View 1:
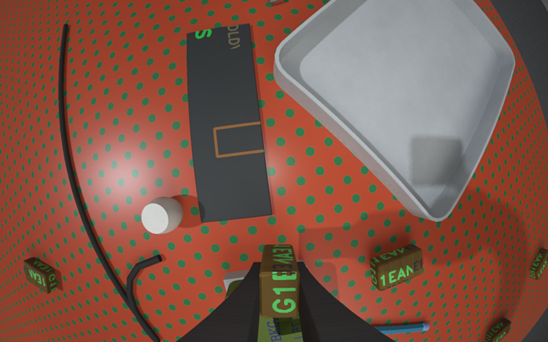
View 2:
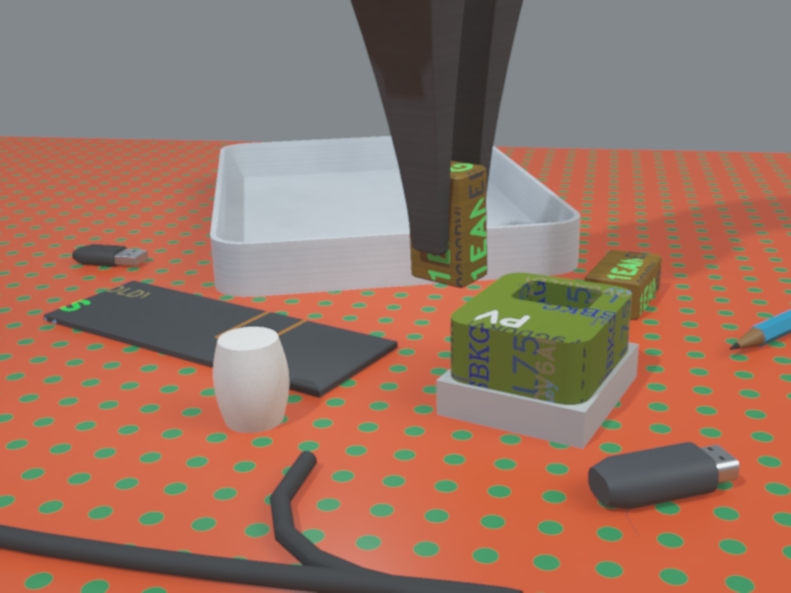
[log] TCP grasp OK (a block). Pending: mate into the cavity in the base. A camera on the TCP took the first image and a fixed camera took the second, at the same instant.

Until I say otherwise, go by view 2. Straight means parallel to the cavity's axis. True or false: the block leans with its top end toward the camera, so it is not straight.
True

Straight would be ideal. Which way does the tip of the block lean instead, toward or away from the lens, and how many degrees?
Away from the lens, 2°

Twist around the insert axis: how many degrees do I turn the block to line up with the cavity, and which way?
10°, counterclockwise

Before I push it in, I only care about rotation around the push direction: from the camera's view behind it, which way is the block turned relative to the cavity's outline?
Clockwise

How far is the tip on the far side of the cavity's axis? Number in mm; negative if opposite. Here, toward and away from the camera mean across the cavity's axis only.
16

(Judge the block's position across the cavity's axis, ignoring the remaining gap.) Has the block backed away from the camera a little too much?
Yes

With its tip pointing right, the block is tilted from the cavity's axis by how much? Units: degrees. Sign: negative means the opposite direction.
1

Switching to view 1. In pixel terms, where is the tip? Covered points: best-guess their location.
(278,263)

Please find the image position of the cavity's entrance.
(289,318)

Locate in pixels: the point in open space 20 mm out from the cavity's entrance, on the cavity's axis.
(293,336)

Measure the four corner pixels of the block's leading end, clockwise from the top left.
(264,245), (291,245), (290,279), (265,279)

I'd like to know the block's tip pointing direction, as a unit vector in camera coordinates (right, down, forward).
[0.00, 0.00, 1.00]

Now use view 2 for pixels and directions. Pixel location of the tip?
(449,276)

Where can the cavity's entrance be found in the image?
(557,294)

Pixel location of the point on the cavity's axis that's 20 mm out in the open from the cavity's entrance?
(559,237)

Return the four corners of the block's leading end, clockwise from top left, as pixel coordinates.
(412,276), (437,264), (486,275), (461,288)

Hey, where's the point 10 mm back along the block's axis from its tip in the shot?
(448,249)

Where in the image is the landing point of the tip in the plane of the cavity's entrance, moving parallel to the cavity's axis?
(449,277)

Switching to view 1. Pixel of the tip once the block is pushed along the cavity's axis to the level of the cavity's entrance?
(277,262)

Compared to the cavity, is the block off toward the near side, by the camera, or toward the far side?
Toward the near side, 41 mm.

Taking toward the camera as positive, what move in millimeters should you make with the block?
-41 mm
